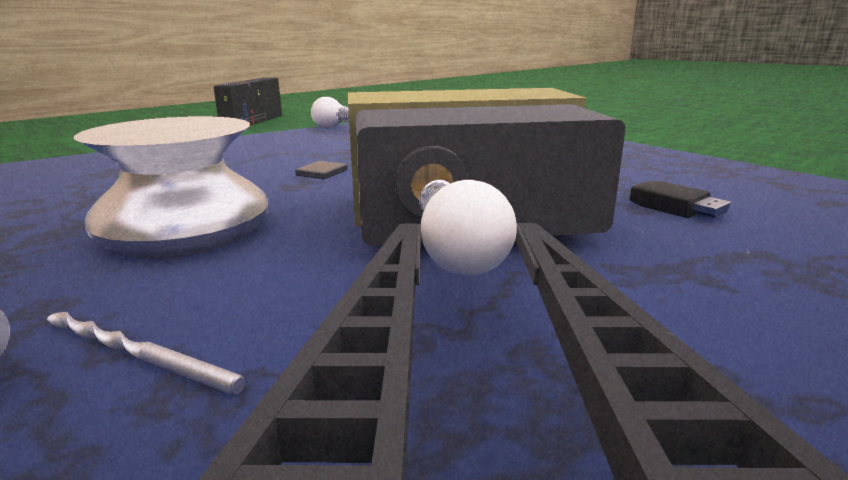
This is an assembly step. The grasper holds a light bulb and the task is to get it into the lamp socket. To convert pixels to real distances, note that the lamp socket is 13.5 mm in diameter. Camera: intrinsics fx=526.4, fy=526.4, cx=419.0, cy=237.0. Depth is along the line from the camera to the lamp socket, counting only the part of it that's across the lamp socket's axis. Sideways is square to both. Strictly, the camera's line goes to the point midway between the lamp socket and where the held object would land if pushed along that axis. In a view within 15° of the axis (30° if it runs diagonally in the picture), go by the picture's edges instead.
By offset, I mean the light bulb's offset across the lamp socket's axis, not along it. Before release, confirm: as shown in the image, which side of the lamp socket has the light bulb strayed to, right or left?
Left
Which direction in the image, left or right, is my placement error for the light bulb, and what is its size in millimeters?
Left, 0.6 mm
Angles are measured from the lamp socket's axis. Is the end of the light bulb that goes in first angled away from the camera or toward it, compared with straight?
toward
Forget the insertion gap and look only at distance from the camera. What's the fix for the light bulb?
Move it toward the camera.
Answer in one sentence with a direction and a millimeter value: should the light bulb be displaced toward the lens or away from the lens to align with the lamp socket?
It should be displaced 1.2 mm toward the lens.
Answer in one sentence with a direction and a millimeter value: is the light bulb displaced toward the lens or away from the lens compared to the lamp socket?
It is displaced 1.2 mm away from the lens.
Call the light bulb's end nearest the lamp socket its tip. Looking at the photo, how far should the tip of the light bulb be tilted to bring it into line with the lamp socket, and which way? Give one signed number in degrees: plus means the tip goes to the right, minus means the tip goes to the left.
7.3°
